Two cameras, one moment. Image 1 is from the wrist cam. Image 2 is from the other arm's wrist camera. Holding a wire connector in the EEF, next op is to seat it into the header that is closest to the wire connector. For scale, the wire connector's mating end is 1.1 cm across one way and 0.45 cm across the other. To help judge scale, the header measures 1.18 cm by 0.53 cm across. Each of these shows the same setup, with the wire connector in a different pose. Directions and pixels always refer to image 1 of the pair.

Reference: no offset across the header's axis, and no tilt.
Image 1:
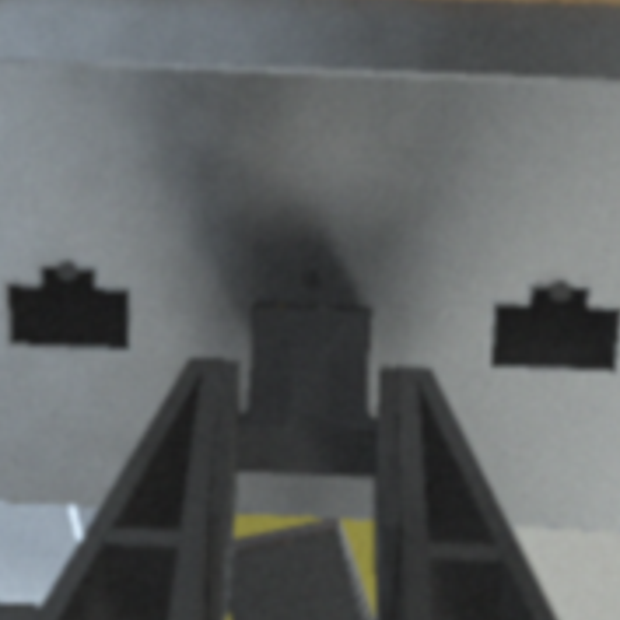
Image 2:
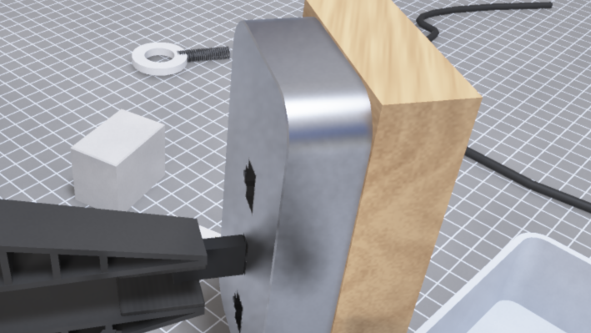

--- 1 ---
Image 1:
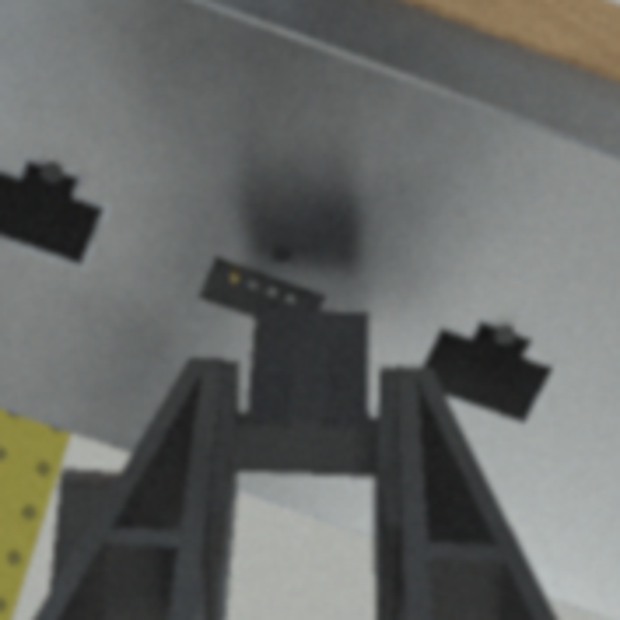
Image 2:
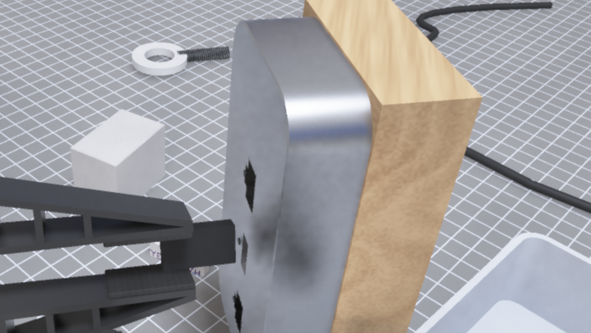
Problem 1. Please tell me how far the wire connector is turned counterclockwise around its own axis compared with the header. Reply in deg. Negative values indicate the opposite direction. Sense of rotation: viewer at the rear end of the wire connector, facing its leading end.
19.9

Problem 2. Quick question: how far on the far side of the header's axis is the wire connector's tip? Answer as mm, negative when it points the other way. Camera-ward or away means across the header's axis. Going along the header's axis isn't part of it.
1

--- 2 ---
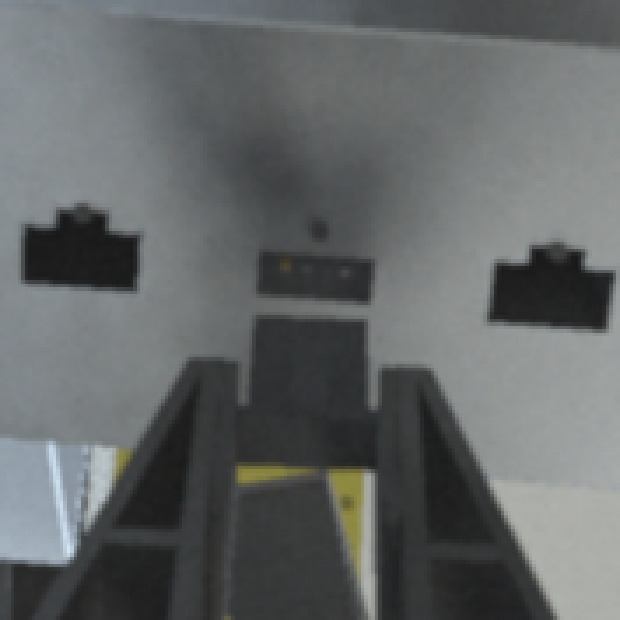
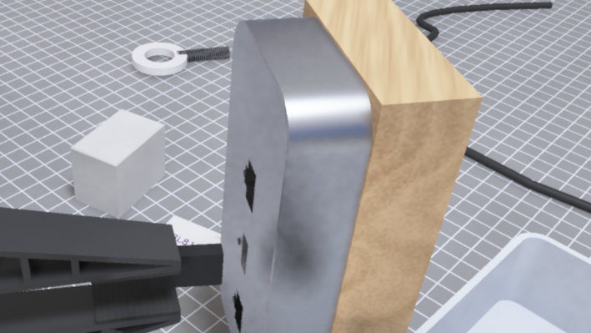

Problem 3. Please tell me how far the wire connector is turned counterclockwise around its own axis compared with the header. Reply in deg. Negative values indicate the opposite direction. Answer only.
2.6

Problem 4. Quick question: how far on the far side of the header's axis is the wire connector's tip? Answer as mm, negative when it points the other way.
2
